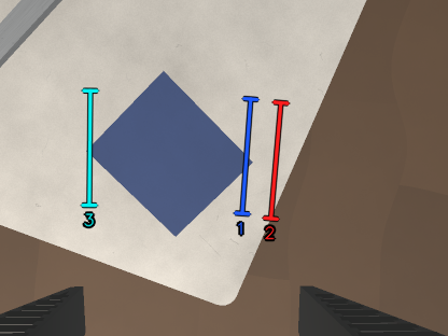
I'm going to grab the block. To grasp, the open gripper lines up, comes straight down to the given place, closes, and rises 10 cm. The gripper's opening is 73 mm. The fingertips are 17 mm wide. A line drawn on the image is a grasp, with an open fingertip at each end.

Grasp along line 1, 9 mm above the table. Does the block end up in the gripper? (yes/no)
no
